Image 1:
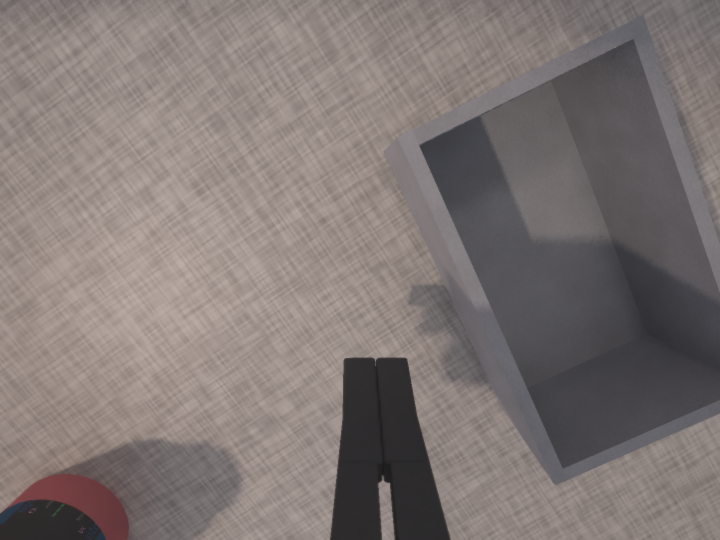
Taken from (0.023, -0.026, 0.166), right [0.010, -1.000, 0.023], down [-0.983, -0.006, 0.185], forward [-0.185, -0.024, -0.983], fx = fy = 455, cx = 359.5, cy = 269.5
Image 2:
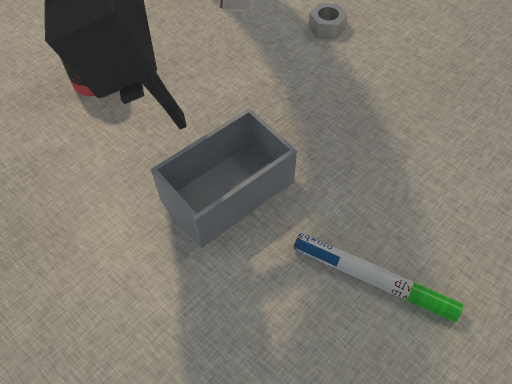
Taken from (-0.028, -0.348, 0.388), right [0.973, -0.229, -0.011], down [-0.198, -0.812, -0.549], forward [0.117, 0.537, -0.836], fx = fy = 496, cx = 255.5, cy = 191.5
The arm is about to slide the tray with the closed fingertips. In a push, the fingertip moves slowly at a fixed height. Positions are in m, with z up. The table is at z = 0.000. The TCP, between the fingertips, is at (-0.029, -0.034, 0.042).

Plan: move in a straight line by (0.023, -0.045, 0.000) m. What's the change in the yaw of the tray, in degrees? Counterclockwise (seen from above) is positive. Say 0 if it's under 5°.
0
